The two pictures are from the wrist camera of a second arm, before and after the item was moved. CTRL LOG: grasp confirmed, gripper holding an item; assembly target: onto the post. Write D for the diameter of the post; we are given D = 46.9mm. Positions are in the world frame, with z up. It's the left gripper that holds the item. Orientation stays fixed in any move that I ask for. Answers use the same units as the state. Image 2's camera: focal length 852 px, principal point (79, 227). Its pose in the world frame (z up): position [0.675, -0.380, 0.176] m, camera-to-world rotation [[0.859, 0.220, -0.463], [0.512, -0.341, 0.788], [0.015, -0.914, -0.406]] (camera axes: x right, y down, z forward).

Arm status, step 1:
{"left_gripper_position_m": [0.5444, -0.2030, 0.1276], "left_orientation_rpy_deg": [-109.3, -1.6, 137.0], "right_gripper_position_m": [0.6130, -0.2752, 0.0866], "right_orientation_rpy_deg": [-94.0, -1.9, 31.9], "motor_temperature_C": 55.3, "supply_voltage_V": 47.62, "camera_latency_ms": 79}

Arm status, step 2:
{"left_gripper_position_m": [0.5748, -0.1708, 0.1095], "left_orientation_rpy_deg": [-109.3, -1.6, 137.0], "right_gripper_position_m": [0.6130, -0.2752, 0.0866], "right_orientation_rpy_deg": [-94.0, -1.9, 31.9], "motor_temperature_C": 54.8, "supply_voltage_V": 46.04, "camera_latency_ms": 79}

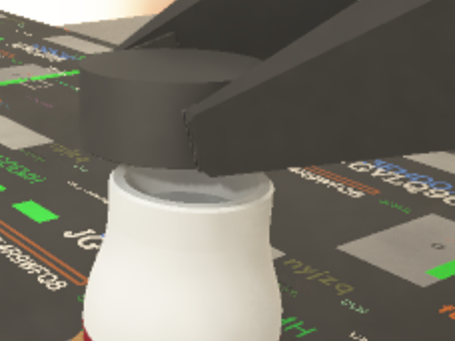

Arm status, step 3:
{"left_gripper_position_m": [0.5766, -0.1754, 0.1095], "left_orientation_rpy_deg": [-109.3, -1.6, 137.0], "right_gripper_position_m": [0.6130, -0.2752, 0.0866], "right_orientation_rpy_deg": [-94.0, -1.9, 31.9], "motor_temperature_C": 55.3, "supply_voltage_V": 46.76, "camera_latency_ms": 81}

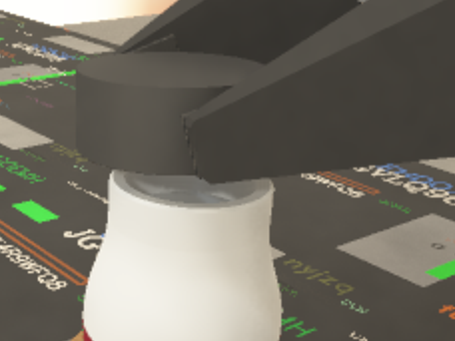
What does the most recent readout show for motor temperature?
55.3 C

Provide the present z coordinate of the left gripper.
0.1095 m

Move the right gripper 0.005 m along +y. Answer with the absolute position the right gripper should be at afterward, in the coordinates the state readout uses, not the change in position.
[0.6130, -0.2702, 0.0866]
